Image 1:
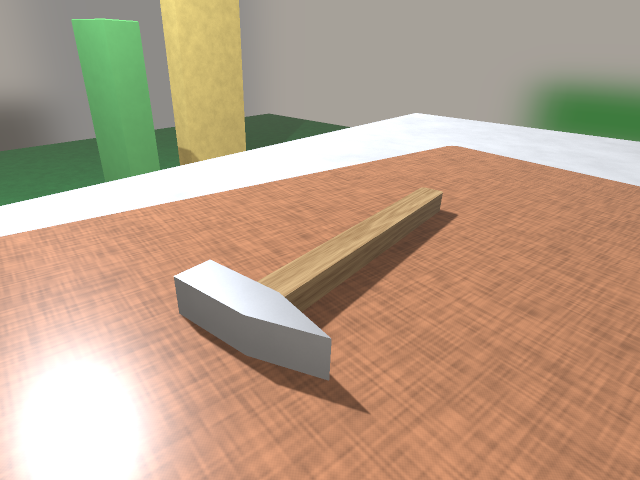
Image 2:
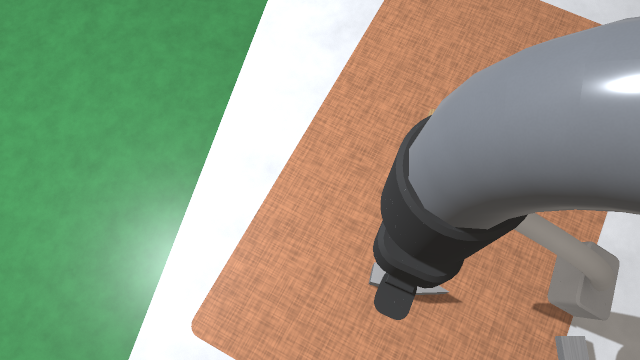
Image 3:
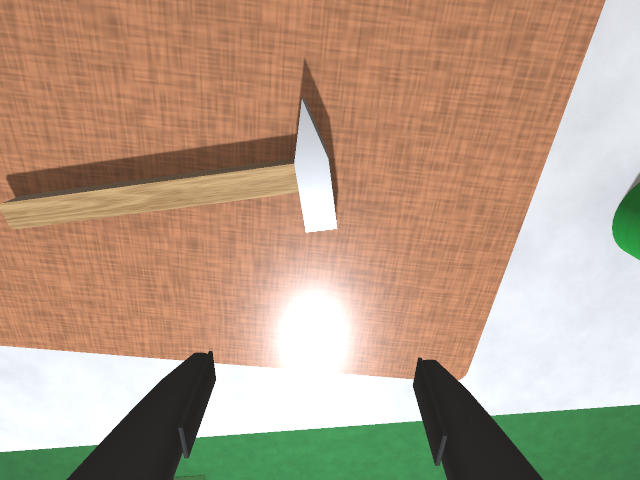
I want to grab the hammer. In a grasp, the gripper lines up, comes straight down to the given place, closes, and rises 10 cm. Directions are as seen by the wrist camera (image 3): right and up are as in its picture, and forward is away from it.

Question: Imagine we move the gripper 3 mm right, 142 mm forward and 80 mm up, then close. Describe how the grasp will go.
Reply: A finger hits the hammer on the way in.

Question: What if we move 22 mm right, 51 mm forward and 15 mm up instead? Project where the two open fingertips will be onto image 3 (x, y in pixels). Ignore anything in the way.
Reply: [288, 299] and [432, 304]

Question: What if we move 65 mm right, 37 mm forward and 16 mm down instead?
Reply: [377, 370] and [533, 375]

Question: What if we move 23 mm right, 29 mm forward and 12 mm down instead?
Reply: [285, 370] and [449, 375]

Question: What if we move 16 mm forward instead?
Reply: [226, 351] and [404, 356]

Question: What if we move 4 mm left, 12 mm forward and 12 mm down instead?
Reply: [213, 384] and [397, 389]

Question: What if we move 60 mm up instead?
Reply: [214, 200] and [415, 206]
